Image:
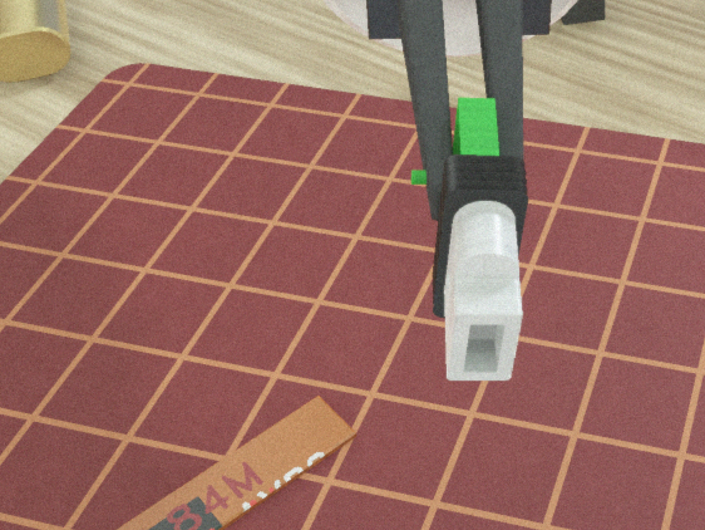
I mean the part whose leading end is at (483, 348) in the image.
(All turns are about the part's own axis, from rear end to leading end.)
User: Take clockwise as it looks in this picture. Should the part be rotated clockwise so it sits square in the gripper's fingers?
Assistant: No
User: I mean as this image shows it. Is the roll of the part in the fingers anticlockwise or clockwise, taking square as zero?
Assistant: Clockwise
